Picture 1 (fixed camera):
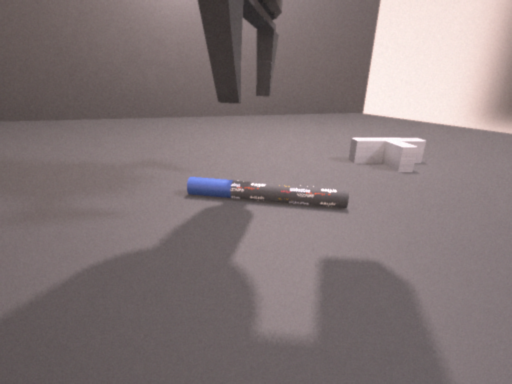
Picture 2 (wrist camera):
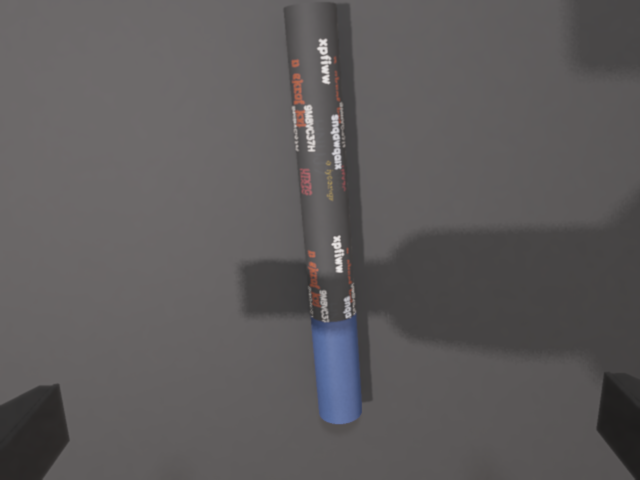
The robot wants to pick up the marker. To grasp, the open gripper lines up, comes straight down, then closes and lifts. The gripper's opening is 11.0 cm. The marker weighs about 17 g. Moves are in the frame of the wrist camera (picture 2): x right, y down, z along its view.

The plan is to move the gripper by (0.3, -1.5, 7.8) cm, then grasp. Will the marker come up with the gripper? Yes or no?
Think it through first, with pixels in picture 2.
Open fingertips: (179, 297) and (491, 290)
Their height above the table: 0.7 cm
Way in: clear.
The fingers overlap it by 1.0 cm from their tips.
Width at the pads: 1.6 cm
Once gripped, the pads press on it head-on.
Weight: about 17 g
Center of mass: (327, 231), 2.6 cm horizontally from the middle of where it's gripped
The pads can hold that.
Answer: Yes

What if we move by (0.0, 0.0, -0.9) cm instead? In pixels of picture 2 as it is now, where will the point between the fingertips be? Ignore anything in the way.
(331, 422)

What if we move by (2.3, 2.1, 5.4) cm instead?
(401, 419)

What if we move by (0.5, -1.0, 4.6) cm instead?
(344, 322)

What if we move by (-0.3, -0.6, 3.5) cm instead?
(318, 343)
